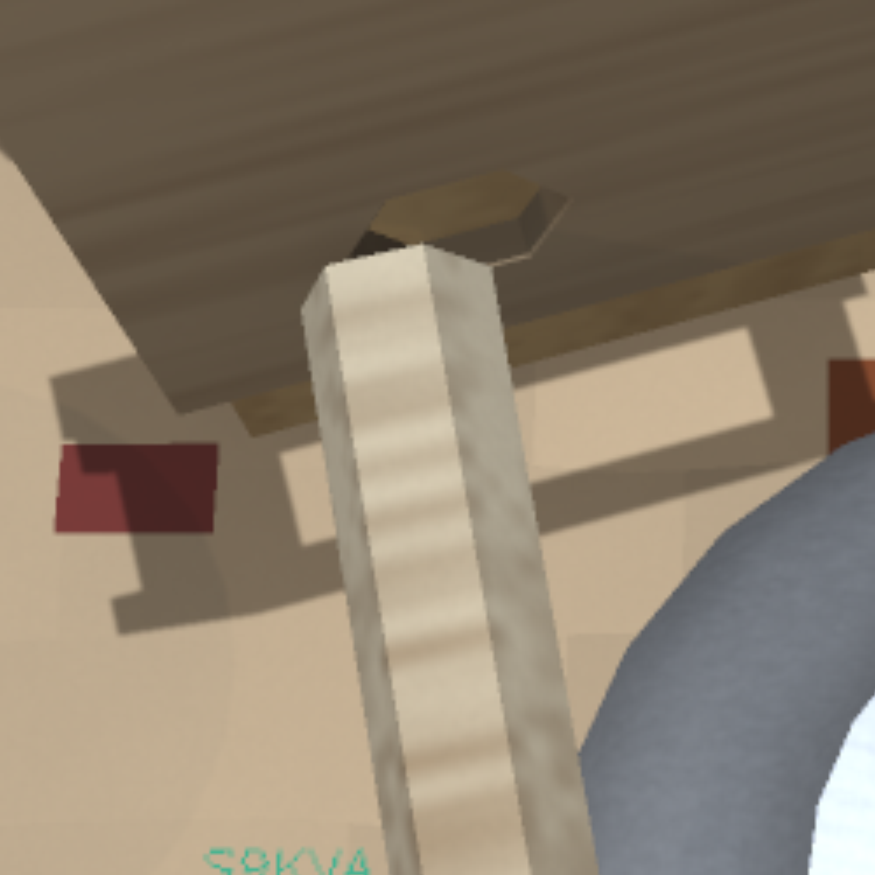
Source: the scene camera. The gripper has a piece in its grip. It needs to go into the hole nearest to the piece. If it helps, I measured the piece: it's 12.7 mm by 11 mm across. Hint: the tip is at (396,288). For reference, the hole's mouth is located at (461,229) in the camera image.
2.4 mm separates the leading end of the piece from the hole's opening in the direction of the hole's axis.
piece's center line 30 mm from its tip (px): (468,723)
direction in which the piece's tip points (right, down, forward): [-0.21, -0.93, 0.30]
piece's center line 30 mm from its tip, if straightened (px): (507,712)
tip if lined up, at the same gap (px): (469,262)
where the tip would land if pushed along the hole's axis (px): (387,255)
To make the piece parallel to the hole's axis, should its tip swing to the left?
yes
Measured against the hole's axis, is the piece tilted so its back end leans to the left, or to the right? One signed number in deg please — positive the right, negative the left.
-5
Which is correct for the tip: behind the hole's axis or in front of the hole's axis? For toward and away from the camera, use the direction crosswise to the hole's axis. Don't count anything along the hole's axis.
behind
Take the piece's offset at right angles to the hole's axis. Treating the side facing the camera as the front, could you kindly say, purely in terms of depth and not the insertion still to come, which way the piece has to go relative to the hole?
Toward the front
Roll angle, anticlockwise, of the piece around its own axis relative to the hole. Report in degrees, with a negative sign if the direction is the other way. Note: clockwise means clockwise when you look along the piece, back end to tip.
+5
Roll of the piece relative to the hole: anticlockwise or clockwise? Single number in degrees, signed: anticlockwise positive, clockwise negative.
+5
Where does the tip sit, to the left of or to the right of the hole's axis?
left
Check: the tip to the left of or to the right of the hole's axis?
left
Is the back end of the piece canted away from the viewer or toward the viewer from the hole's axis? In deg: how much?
away, 1°
